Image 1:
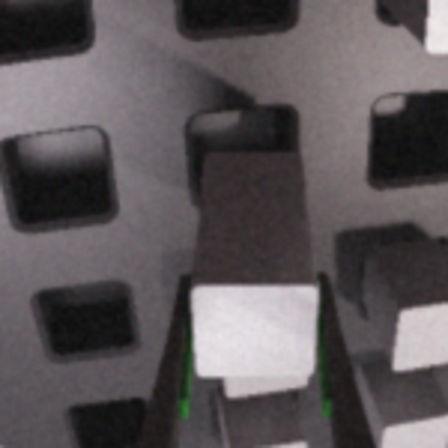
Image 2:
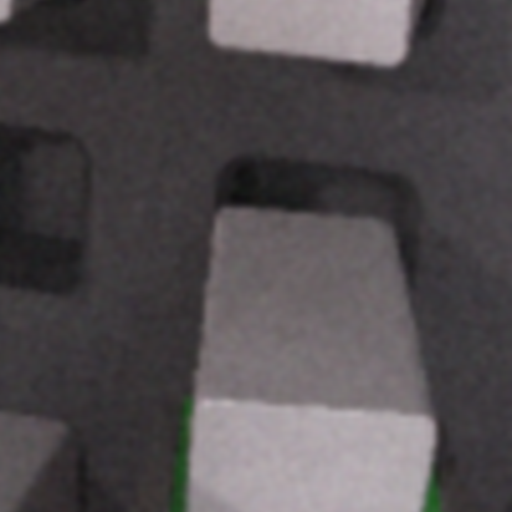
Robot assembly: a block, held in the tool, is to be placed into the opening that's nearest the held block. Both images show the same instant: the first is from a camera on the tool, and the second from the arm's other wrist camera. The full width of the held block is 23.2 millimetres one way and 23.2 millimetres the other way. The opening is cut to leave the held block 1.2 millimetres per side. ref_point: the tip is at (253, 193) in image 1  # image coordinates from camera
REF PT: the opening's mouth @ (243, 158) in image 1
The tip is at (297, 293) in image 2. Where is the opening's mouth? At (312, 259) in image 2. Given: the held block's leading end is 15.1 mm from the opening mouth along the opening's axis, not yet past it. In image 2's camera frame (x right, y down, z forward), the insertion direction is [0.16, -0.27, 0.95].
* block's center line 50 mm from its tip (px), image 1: (254, 332)
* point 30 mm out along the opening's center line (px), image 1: (266, 223)
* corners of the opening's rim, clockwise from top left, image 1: (191, 119), (292, 108), (292, 194), (197, 206)
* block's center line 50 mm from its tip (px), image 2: (304, 505)
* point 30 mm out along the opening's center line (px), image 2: (276, 349)
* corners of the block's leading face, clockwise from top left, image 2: (217, 204), (395, 220), (374, 375), (203, 361)
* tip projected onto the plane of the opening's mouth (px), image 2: (314, 251)
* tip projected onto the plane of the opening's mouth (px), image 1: (243, 163)
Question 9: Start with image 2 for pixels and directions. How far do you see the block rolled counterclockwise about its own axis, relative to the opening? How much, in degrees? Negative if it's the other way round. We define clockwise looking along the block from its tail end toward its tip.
-1
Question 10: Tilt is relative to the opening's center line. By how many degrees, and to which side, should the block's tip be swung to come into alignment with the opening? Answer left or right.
10 degrees, right
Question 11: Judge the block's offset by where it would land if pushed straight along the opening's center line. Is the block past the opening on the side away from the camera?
No
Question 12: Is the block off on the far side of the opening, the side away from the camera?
No
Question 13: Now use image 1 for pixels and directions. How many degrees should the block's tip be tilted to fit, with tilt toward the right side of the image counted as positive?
-9°
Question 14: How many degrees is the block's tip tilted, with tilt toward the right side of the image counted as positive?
9°
